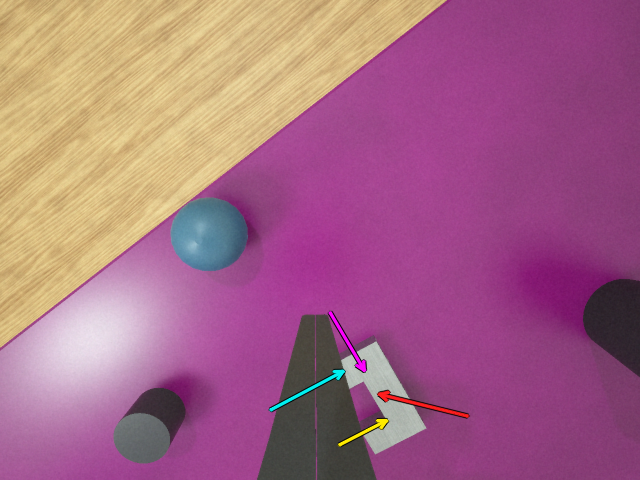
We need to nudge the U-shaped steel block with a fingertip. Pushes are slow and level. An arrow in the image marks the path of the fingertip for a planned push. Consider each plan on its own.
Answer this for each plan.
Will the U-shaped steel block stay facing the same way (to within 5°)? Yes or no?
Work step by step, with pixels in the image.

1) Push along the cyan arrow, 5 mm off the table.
Center of mass: (378, 393)
Path: (270, 409) to (343, 371)
Looking along the push, its line passes 26 mm left of the center of mass.
Pushing on the left turns it clockwise.
Answer: No

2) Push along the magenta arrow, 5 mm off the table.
Center of mass: (378, 393)
Path: (330, 312) to (364, 370)
The line of the push goes through the center of mass.
That leaves almost no lever to turn it.
Answer: Yes
